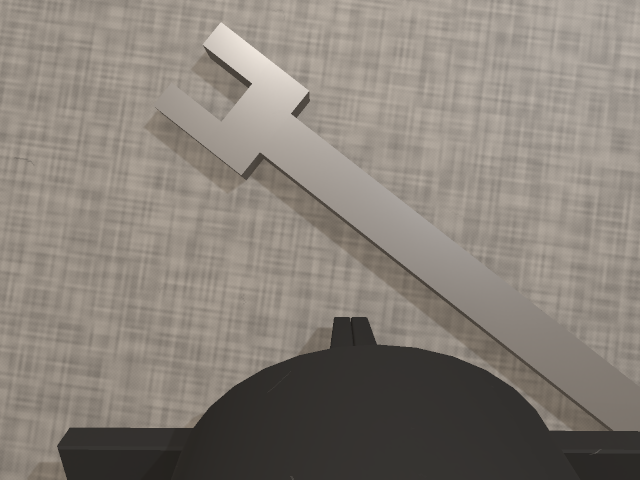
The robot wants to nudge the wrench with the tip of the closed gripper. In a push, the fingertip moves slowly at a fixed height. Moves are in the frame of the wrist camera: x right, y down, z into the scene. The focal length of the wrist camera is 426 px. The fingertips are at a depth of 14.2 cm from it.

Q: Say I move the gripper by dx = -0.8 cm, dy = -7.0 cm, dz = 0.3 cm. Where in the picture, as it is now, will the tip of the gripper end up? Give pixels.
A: (325, 134)

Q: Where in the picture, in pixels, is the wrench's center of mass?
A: (395, 230)

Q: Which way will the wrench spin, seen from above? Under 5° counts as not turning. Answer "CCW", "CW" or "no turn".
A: CW
